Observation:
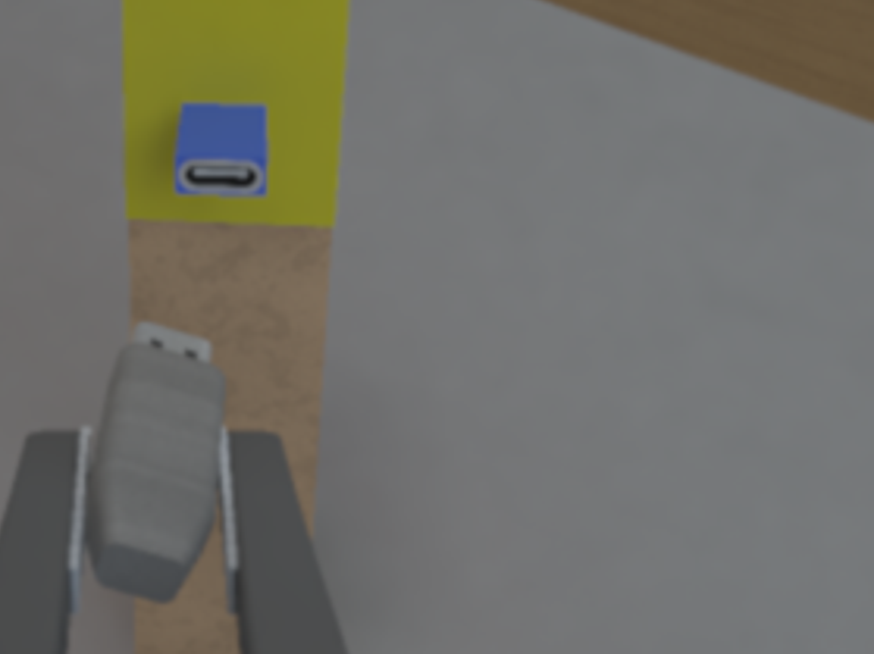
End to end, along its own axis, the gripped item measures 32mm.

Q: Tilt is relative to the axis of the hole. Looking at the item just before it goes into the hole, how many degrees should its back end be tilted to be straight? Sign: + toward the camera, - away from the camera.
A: -2.1°
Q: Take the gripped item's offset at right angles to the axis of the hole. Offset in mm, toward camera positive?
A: -2.2 mm
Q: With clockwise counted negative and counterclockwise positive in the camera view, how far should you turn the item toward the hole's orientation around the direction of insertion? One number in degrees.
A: +16.8°
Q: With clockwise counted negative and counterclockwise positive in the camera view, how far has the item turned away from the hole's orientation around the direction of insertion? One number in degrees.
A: -16.8°
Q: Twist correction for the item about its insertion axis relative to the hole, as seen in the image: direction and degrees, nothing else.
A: counterclockwise 16.8°
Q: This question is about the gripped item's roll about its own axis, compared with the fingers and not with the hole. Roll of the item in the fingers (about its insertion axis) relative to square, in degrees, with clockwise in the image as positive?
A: 16.7°
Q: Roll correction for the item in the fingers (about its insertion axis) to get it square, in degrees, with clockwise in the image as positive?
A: -16.7°
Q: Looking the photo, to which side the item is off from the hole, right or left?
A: Left
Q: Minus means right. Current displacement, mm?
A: 4.0 mm
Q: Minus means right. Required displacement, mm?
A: -4.0 mm
